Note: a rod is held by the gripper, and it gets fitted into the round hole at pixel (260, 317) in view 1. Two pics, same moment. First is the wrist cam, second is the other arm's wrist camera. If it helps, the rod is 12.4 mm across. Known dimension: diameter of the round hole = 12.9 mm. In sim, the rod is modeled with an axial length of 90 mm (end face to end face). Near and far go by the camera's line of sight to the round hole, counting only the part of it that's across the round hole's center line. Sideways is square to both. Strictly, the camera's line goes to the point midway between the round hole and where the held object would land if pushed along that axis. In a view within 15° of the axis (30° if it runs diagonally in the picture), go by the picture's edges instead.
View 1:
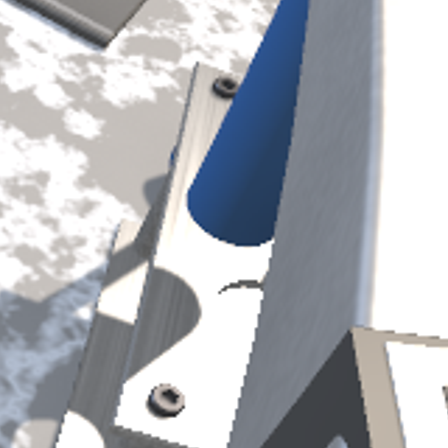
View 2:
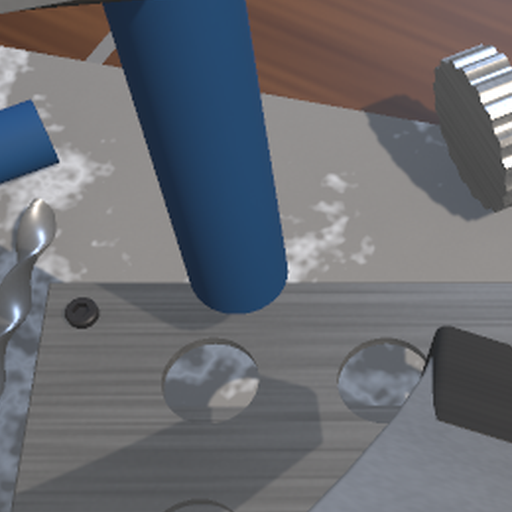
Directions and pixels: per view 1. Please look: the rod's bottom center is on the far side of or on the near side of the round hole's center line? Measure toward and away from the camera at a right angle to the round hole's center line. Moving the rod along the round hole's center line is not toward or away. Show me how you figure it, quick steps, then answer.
View 1: bottom at (233, 210), round hole at (260, 317)
View 2: bottom at (238, 272), round hole at (210, 380)
Let g be the gap along the axis, d the offset away from view 1's camera, and s the offset to the right in view 1
s ≈ -10.1 mm
In view 1 it looks 9.7 mm out along the axis: 0.7 g + 0.72 d + 0.04 s = 9.7
In view 2 it looks 11.5 mm out along the axis: 0.49 g - 0.55 d - 0.68 s = 11.5
Solving: g = 12.1 mm, d = 2.3 mm
So: far side
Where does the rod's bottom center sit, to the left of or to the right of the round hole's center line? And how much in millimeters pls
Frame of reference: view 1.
left, 10.1 mm
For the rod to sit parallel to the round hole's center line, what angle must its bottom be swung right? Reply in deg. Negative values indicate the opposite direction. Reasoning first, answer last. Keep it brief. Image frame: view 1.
Bottom at (233, 210)
10 mm back along its center line: (263, 155)
If it were straight, that would be at (263, 156)
The difference has a component of 0.8 px left
At about 8.31 px/mm, that's 0.8 / 8.31 = 0.1 mm
Its upper end leans asin(0.1 / 10) = 1° that way, so its bottom points right
So: -1
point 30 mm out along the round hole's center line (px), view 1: (360, 160)
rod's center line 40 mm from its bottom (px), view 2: (183, 35)
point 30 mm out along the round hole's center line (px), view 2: (161, 253)
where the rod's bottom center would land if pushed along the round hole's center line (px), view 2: (252, 320)
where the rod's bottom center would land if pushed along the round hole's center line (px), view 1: (199, 269)
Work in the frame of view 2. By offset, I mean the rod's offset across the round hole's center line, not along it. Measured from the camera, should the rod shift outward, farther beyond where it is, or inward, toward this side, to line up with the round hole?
Inward
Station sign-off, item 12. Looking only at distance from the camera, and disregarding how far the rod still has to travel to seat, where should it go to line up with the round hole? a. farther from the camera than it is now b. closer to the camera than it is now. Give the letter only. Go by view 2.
b
